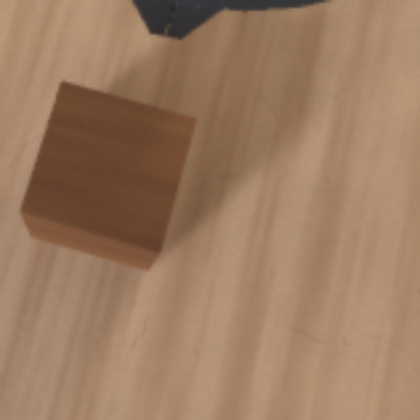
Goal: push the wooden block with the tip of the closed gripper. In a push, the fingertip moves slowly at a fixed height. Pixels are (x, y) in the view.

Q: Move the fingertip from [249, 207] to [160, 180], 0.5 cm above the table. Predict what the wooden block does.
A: It slides, and turns counterclockwise by about 5° (seen from above).

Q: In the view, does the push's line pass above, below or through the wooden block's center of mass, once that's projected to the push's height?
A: Above it

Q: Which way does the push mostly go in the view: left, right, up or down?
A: left
